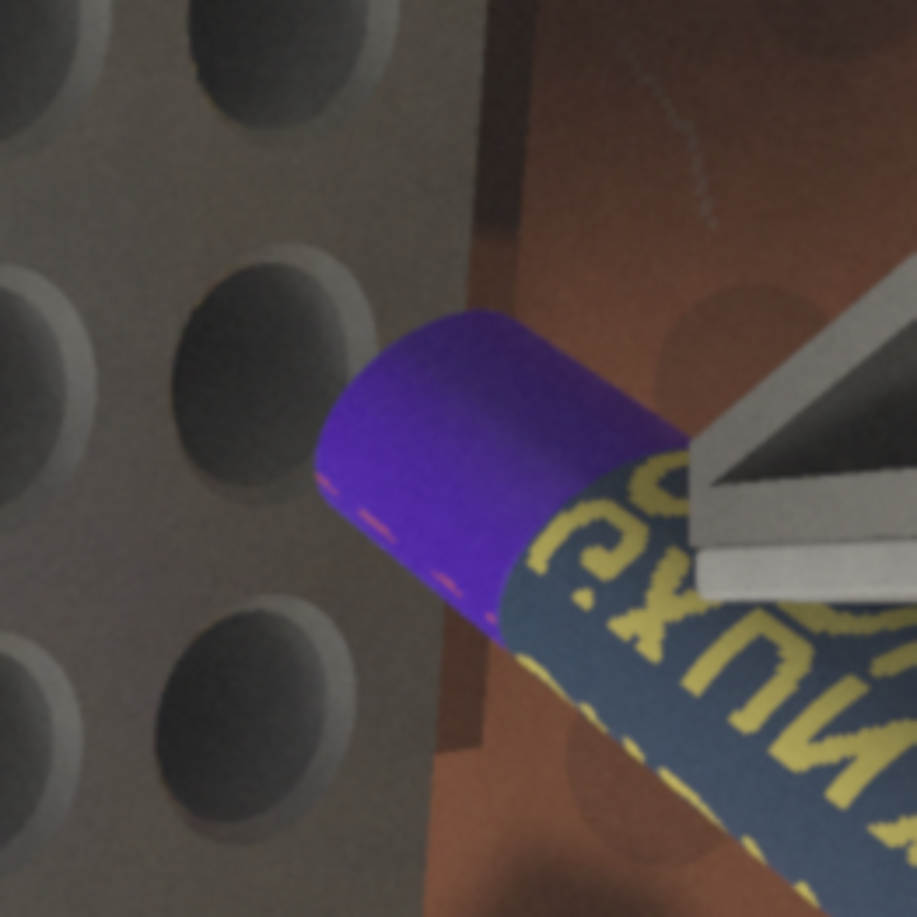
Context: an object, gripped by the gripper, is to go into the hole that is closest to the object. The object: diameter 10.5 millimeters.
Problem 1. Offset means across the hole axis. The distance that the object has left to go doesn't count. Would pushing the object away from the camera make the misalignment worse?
No

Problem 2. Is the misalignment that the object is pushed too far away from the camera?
No

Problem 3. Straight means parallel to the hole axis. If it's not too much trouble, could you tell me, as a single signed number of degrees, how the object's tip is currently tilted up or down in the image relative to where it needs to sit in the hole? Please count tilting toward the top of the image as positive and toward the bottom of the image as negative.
+25°

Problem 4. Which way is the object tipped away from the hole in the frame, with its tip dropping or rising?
rising

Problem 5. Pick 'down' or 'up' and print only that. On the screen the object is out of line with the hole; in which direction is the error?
down

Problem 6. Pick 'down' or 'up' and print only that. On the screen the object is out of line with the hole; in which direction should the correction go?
up
